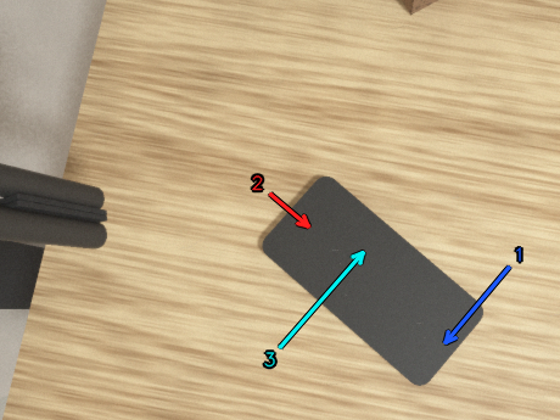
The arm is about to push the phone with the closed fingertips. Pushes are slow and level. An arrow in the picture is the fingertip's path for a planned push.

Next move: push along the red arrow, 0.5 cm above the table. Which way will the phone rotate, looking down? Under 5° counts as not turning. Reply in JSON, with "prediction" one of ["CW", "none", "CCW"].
{"prediction": "none"}
